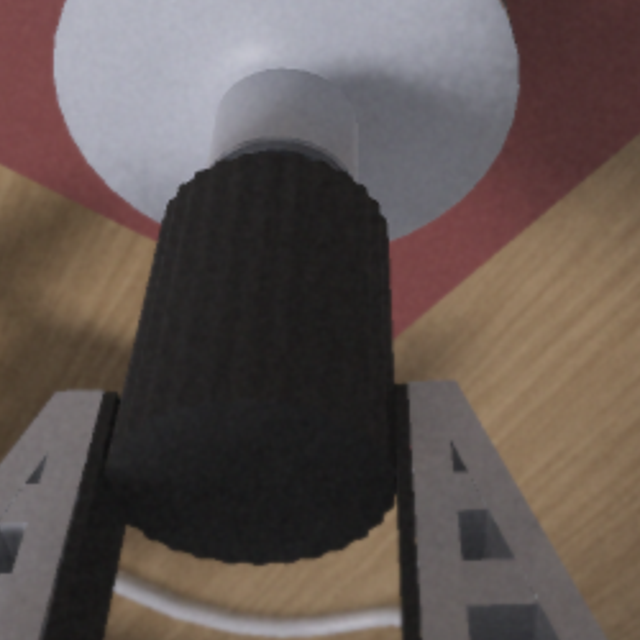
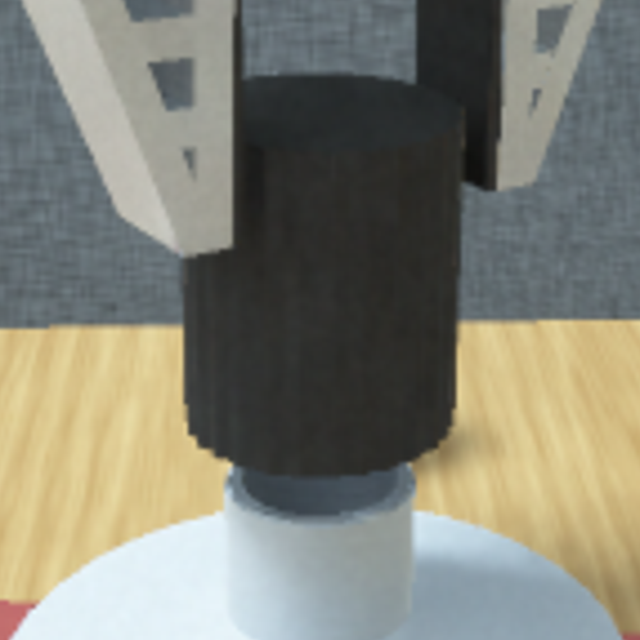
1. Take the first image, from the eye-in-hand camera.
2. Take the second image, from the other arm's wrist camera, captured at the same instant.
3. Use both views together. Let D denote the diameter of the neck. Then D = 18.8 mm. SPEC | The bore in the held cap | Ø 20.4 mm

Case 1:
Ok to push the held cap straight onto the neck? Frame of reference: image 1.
Yes. It's lined up and straight, so guide it straight on.
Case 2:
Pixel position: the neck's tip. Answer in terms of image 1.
(279, 198)
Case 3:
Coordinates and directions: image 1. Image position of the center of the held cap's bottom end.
(275, 238)
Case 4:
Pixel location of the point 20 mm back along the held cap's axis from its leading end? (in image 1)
(262, 383)
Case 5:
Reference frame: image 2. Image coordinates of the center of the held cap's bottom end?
(321, 415)
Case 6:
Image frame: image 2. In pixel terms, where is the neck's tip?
(320, 477)
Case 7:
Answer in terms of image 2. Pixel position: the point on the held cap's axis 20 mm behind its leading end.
(322, 223)
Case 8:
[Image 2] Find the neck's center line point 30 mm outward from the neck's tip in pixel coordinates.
(322, 192)
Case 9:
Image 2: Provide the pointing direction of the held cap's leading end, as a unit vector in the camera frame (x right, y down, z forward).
[-0.04, 0.95, 0.32]
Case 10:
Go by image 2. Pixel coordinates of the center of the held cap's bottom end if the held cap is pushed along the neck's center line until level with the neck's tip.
(320, 477)
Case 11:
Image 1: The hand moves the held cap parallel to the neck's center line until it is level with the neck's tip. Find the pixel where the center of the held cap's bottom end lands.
(279, 198)
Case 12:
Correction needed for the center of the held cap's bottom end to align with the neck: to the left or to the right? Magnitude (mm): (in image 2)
0 mm
